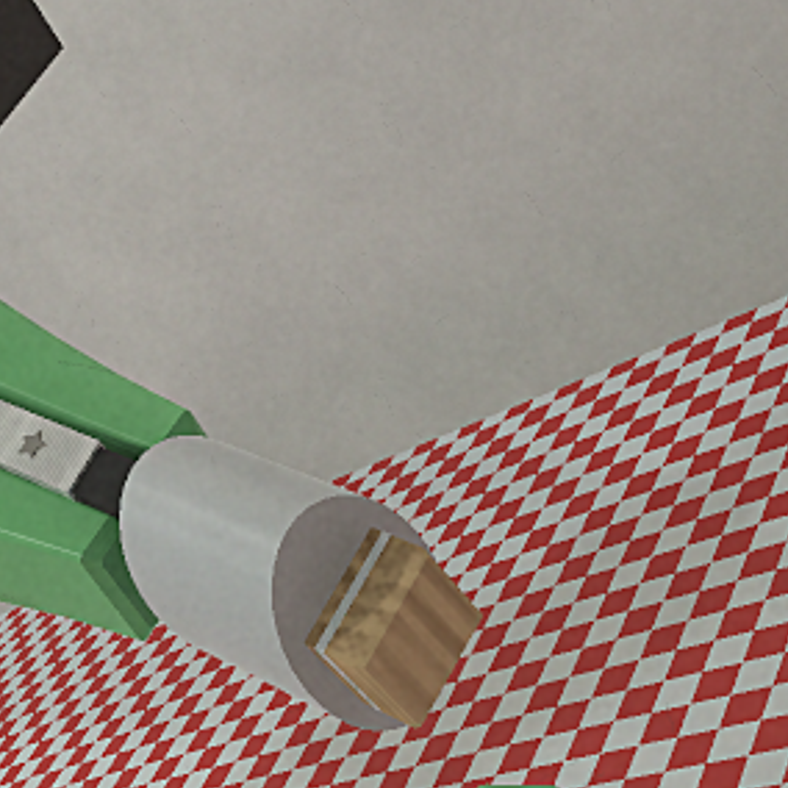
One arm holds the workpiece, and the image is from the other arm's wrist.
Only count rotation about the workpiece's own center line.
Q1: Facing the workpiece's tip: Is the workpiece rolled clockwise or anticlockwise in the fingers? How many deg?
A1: Anticlockwise, 7°
